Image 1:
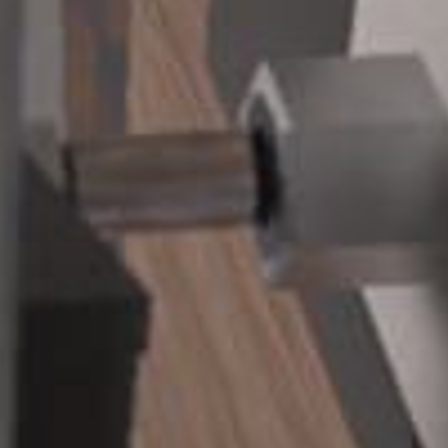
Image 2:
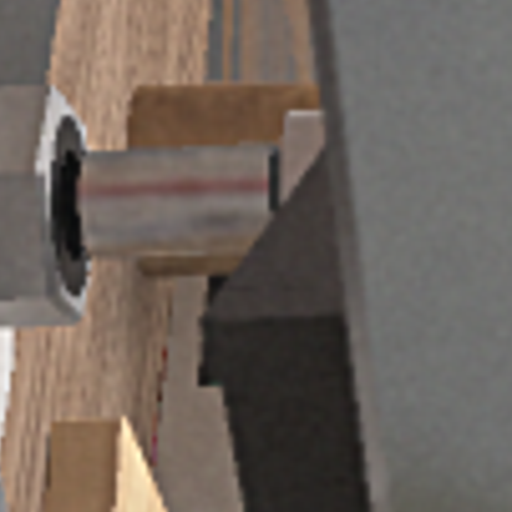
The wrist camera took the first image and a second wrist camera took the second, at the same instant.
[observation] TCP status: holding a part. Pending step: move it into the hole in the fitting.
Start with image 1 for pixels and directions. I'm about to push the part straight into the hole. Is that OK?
Yes. It's lined up and straight, so slide it straight in.
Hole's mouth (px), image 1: (261, 177)
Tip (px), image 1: (258, 177)
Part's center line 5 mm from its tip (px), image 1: (166, 182)
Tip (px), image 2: (75, 205)
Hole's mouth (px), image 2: (71, 206)
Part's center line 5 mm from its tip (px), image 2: (173, 201)
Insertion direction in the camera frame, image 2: [-1.00, 0.05, 0.05]
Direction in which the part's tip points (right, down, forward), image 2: [-1.00, 0.04, 0.06]
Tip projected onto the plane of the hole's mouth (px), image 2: (71, 206)
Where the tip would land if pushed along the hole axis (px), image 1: (261, 177)
